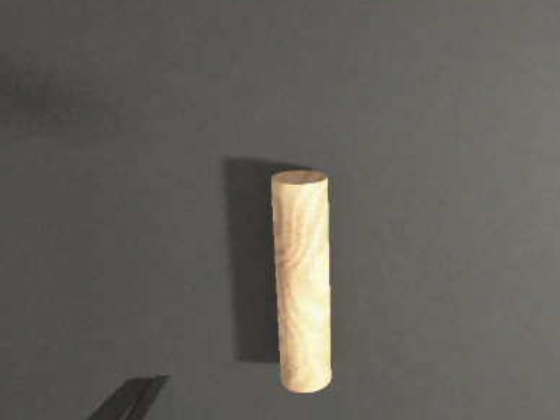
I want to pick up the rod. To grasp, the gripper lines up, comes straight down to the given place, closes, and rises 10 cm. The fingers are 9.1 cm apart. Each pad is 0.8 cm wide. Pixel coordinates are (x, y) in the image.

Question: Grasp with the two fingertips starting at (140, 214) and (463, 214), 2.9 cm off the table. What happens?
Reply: The fingers miss it, and close on air.
